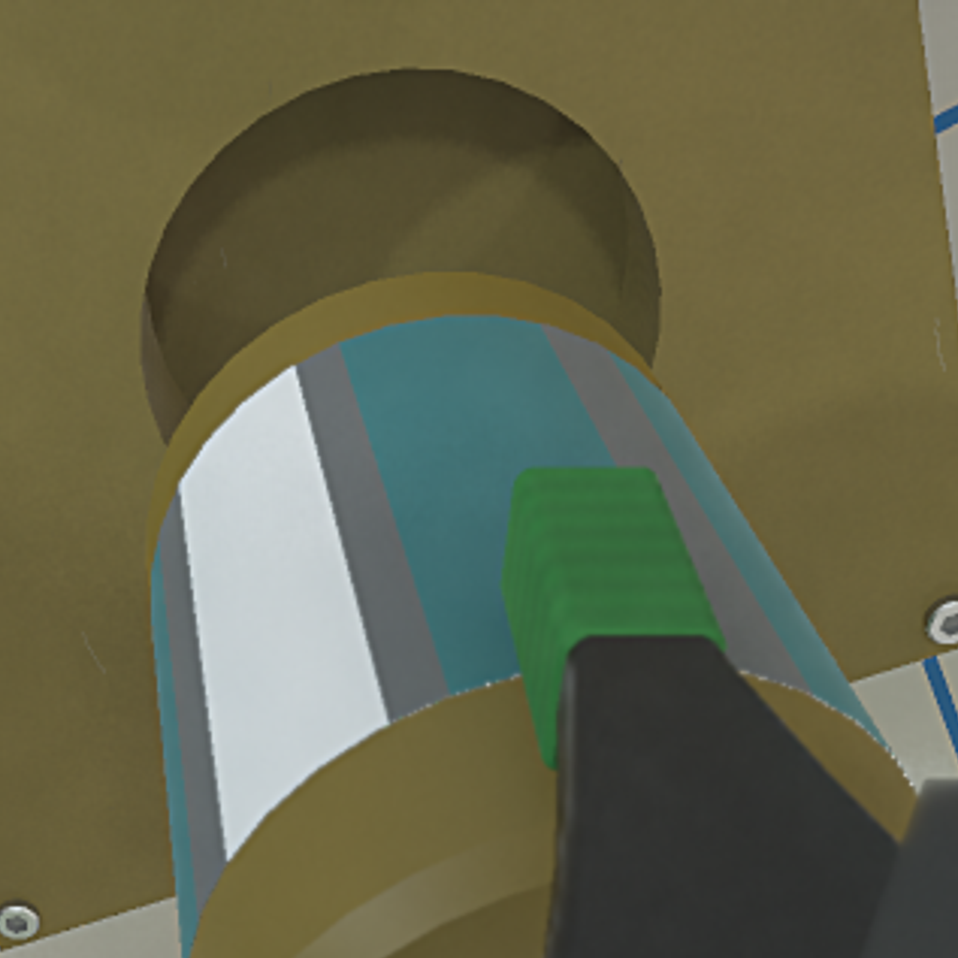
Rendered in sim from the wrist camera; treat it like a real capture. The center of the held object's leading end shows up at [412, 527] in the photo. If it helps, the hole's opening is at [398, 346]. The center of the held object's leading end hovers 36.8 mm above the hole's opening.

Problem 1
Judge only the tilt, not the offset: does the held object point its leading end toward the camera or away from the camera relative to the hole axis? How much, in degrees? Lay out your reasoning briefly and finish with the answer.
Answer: If it were straight, the held object would be seen about 30° from end-on
It's seen about 32° from end-on
Its rear end leans 32 - 30 = 2° away from the camera, so its leading end points toward the camera
=> Toward, 2 deg
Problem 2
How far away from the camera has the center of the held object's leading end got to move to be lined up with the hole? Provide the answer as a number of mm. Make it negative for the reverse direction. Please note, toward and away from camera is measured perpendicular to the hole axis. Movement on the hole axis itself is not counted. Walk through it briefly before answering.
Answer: Leading end at [412, 527], hole at [398, 346]
Gap along the axis ≈ 36.8 mm
Pushed straight in, it lands at [382, 352]
Its miss has a component of 2.7 px away from the camera
Scale that way ≈ 9.0 px/mm
Offset = 2.7 / 9.0 = 0.3 mm
=> -0.3
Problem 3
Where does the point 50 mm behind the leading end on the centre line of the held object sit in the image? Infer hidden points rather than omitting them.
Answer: [539, 911]
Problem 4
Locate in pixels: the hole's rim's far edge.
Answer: [437, 566]
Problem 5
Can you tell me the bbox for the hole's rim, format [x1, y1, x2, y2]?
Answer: [140, 68, 659, 571]
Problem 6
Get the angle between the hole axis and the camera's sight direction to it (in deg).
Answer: 24 deg
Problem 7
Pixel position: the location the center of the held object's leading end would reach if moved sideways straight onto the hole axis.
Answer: [431, 519]
